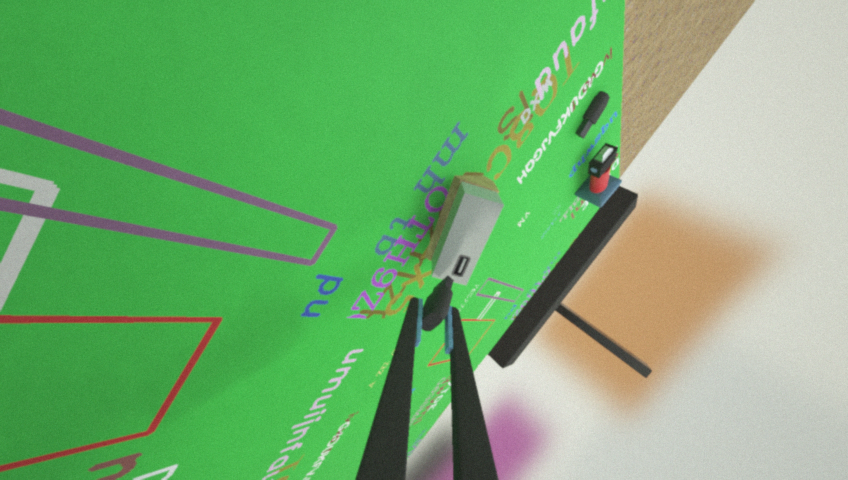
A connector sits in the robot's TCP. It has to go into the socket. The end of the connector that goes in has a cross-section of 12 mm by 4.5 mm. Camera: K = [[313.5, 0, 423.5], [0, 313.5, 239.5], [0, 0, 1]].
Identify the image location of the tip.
(443, 283)

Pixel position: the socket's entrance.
(460, 266)

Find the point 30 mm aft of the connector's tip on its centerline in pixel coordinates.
(432, 318)

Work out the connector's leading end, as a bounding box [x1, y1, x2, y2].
[433, 274, 454, 292]

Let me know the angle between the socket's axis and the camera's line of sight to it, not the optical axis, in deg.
35°

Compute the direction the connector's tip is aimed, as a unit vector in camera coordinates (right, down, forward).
[0.23, -0.41, 0.88]

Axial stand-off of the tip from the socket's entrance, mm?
8.6 mm

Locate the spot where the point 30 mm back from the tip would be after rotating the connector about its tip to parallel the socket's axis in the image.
(446, 323)

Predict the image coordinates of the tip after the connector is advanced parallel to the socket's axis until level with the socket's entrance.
(443, 274)

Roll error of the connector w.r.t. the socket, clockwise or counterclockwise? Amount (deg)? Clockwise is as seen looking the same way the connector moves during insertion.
Clockwise, 22°

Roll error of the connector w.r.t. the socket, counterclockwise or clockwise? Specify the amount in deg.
Clockwise, 22°

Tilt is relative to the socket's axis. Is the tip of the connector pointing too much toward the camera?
No

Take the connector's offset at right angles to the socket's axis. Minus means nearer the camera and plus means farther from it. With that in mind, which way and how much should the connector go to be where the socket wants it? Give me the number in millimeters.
-4.4 mm

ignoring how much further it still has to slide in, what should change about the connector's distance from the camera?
make it closer

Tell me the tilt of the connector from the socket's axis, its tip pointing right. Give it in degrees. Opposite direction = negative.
12

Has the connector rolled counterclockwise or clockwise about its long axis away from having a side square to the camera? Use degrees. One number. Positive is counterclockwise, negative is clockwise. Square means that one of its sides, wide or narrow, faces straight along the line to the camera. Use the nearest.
-26

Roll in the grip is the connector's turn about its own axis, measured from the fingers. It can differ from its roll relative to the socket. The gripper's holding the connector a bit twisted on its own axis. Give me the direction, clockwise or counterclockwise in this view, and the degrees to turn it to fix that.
Counterclockwise, 22°

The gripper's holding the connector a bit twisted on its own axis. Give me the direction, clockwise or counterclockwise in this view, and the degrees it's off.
Clockwise, 22°

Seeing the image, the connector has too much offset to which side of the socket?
The left

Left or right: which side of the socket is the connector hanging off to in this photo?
left
